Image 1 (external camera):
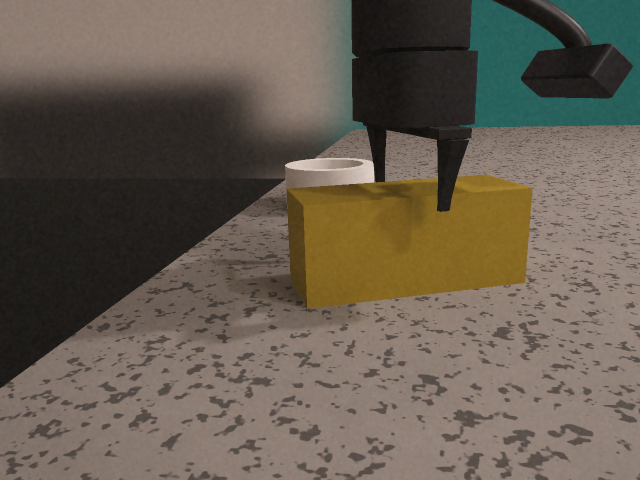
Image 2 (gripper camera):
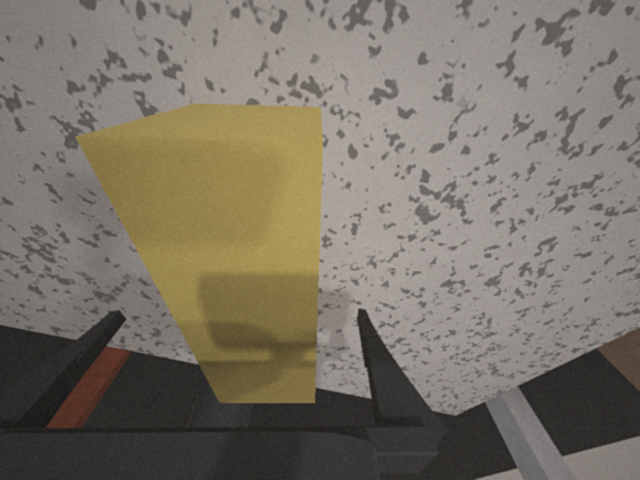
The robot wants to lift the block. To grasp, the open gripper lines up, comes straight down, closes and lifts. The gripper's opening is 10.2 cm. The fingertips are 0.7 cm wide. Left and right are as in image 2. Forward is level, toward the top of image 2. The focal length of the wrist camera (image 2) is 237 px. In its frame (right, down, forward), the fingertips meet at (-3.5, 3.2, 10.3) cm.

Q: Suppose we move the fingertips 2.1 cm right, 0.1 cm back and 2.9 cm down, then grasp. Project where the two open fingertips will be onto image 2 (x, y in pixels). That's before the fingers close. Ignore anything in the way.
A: (199, 269) and (389, 268)

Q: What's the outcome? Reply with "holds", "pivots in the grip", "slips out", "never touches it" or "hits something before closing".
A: holds

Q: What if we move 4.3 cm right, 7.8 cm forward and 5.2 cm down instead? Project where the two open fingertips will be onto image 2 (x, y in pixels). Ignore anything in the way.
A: (218, 95) and (459, 94)

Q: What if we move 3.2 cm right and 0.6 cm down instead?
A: (202, 303) and (425, 302)

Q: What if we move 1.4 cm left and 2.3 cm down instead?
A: (127, 276) and (325, 275)
